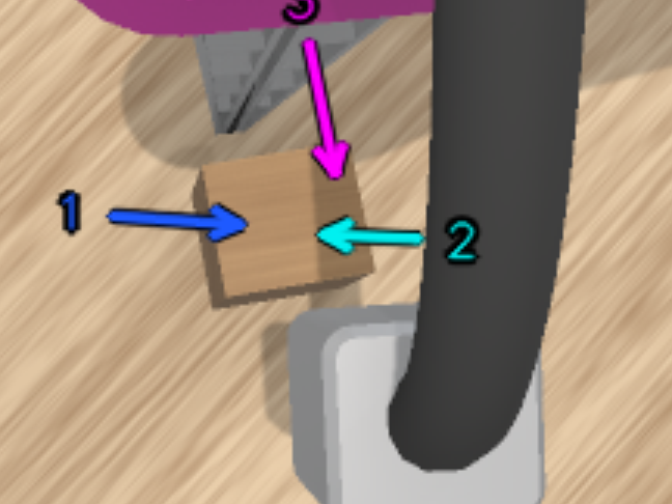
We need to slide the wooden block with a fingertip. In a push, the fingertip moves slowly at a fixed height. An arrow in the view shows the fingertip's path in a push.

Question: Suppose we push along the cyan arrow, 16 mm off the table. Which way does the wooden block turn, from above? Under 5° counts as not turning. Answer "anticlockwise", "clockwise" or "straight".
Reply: straight
